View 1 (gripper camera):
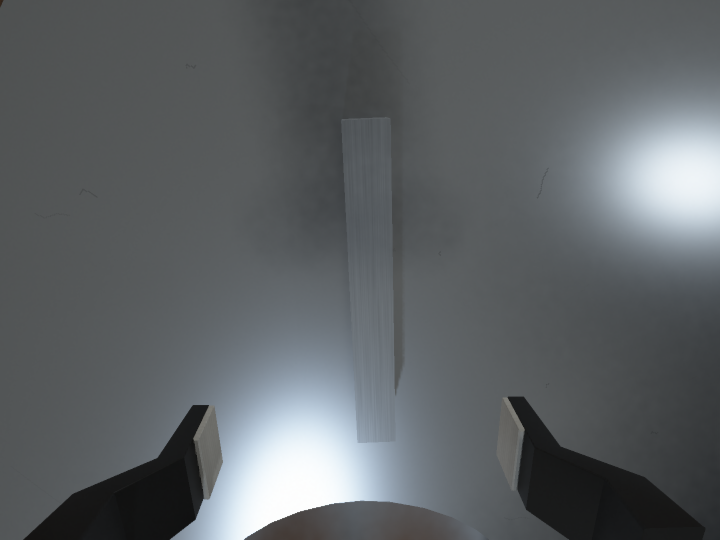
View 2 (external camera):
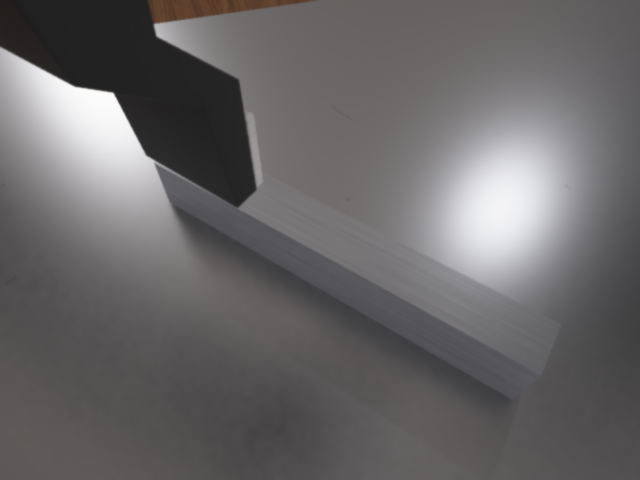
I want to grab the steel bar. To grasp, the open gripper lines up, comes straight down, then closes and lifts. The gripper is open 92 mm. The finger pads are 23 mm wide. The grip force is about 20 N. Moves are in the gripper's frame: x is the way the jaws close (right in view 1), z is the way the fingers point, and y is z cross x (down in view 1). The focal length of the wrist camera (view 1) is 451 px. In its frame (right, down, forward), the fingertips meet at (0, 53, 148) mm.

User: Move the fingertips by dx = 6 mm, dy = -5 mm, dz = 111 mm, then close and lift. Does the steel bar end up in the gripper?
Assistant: Yes.

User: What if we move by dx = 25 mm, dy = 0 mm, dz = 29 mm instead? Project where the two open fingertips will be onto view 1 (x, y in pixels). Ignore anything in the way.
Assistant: (303, 381) and (539, 375)

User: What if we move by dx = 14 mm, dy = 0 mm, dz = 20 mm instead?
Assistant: (272, 395) and (519, 389)

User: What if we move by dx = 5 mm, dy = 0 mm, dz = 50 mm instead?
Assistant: (263, 354) and (475, 349)
